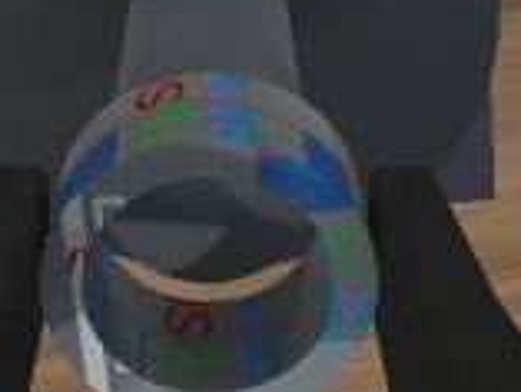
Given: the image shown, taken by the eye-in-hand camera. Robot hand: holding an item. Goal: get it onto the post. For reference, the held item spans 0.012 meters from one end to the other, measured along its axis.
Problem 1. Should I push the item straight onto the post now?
Yes. It's lined up and straight, so push it straight on.
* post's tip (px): (207, 192)
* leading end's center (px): (209, 205)
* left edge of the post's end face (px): (100, 192)
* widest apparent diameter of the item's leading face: 301 px
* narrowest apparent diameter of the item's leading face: 259 px
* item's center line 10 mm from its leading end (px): (209, 273)
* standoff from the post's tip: 2.4 mm
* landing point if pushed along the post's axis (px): (209, 191)
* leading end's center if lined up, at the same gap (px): (207, 207)
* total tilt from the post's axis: 0°
